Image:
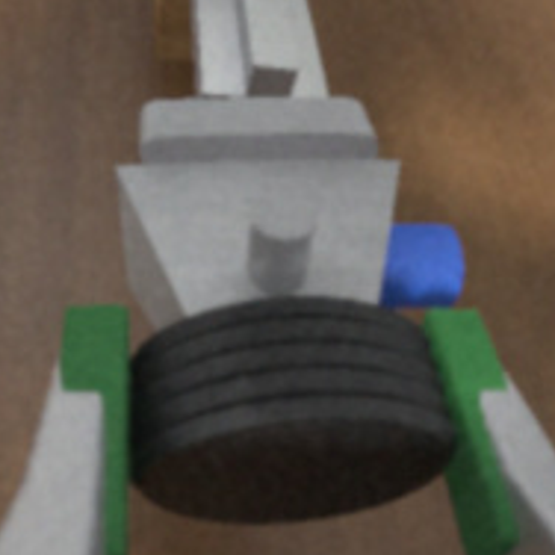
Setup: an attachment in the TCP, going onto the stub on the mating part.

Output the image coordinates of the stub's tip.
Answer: (263,113)
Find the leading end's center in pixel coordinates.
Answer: (249,183)
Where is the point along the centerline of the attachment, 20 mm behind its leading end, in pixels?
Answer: (269,293)
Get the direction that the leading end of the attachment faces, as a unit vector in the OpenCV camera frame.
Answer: [-0.06, -0.82, 0.57]
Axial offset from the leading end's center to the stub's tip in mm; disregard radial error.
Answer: 14.9 mm
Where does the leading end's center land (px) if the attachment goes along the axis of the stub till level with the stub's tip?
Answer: (241,106)
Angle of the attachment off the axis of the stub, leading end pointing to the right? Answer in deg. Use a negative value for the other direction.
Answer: -4
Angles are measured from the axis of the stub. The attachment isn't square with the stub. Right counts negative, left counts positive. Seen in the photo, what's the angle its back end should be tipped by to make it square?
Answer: 4°
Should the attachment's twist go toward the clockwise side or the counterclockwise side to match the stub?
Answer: clockwise
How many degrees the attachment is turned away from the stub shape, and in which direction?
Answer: 7° counterclockwise
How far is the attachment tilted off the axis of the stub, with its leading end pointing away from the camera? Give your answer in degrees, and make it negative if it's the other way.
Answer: 12
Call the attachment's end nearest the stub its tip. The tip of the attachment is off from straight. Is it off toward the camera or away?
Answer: away
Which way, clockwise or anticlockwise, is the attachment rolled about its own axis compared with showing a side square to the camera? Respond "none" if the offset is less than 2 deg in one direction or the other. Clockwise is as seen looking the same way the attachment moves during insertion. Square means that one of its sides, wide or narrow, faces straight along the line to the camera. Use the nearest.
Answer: clockwise
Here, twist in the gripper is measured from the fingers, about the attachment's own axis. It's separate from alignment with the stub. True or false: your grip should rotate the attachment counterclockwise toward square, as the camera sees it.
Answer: False
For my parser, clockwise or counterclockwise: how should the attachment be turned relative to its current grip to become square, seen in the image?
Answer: clockwise
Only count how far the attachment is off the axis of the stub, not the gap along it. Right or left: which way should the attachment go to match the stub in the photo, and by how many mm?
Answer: Right, 3.1 mm
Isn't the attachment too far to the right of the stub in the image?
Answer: No
